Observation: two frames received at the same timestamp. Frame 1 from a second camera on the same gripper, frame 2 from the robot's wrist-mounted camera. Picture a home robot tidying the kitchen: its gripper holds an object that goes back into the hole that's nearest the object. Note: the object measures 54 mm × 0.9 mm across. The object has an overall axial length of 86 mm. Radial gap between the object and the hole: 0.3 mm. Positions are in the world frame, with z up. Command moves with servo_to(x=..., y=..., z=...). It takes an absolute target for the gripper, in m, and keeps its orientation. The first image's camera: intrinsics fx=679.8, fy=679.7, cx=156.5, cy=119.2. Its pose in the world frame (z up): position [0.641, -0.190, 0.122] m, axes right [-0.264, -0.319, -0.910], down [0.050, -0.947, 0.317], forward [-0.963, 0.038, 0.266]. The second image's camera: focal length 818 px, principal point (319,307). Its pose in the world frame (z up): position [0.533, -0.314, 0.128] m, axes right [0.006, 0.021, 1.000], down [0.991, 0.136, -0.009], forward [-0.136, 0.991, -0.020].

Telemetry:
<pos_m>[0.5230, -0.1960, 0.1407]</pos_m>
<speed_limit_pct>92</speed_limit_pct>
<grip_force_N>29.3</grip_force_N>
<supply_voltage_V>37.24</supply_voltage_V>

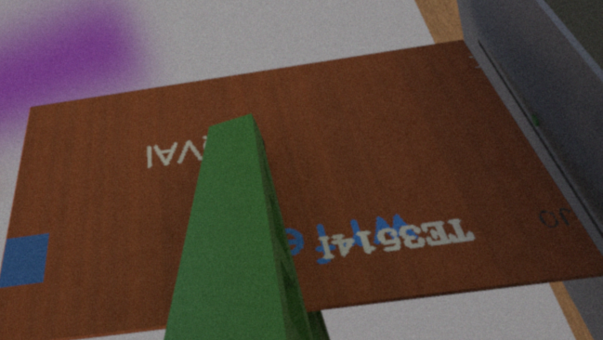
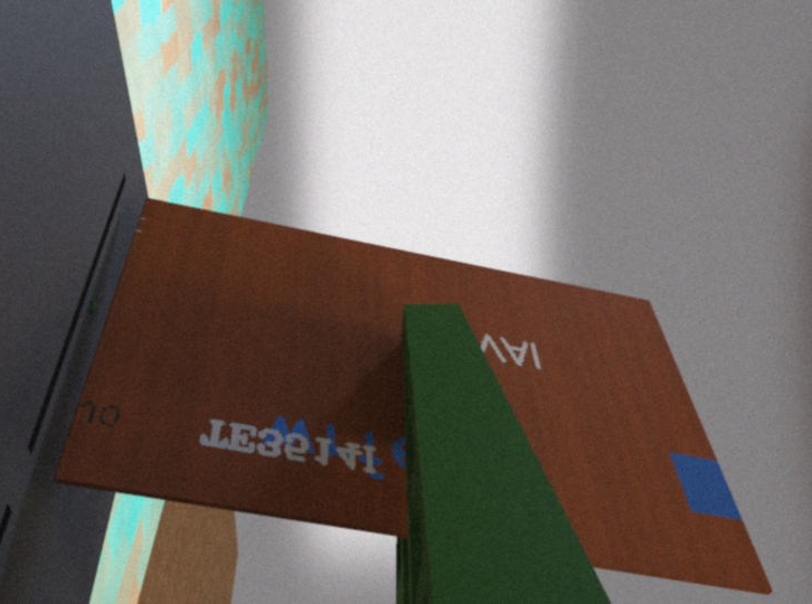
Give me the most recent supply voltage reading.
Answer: 37.24 V

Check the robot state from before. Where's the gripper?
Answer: [0.5230, -0.1960, 0.1407]

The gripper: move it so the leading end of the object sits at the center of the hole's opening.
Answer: servo_to(x=0.5196, y=-0.1970, z=0.1380)
